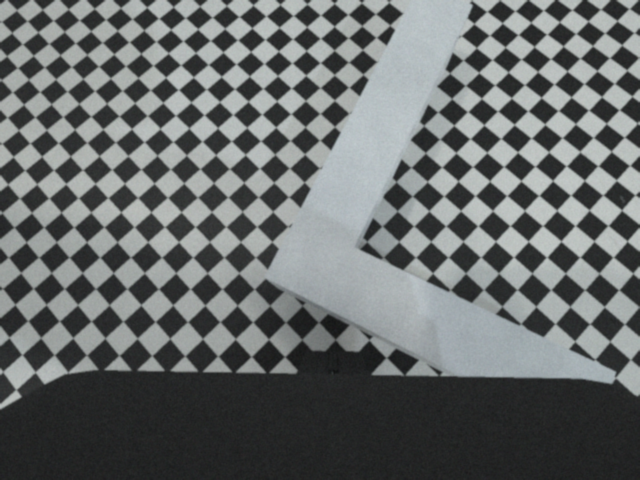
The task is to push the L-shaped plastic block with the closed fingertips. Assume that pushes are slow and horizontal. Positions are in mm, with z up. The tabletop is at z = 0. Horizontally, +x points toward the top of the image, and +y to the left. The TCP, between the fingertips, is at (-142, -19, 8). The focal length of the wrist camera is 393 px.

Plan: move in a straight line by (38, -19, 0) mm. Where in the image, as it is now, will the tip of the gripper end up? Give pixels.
(381, 264)

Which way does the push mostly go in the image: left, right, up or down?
up

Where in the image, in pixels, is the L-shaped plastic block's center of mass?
(401, 223)

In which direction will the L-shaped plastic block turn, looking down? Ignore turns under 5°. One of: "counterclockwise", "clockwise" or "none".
none
